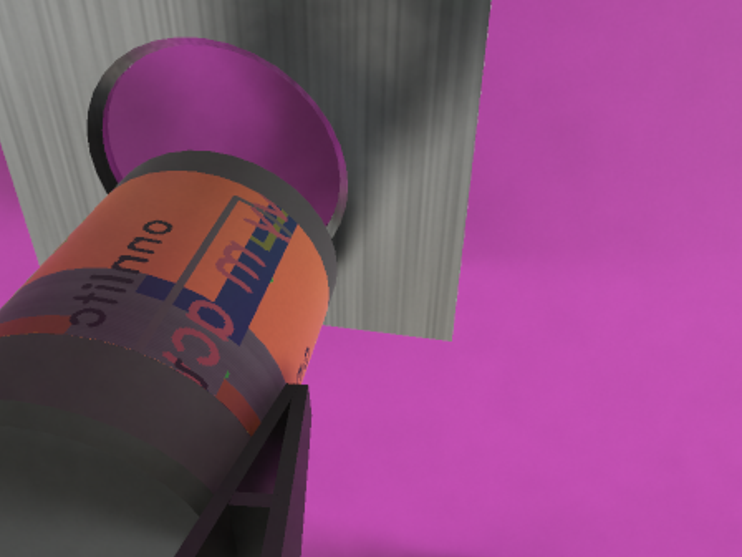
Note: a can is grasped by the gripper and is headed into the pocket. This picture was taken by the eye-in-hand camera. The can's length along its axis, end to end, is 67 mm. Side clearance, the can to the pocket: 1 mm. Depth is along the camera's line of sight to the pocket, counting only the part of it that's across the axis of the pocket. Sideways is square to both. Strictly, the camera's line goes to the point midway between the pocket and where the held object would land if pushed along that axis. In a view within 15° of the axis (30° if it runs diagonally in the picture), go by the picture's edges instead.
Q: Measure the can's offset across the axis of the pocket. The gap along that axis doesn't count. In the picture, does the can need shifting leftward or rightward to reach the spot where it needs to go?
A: It needs shifting leftward.
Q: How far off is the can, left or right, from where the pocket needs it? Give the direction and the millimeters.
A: 10.0 mm right
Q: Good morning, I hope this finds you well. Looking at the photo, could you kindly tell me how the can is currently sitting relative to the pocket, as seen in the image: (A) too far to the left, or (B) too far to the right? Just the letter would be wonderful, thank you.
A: B
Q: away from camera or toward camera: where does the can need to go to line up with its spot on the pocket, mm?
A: toward camera, 10.1 mm
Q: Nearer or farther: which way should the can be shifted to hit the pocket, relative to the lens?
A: Nearer
